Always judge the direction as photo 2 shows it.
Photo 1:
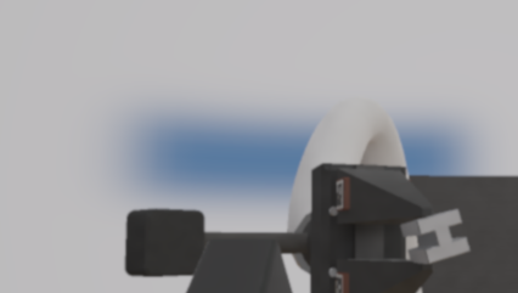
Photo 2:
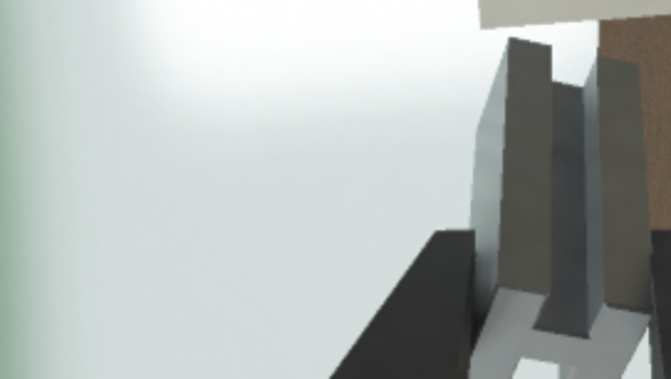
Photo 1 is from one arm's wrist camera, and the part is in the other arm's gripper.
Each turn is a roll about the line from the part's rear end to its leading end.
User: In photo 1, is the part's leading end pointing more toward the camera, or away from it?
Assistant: toward

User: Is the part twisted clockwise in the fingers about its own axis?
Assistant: yes

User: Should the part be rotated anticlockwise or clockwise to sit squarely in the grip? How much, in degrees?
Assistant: anticlockwise, 16°
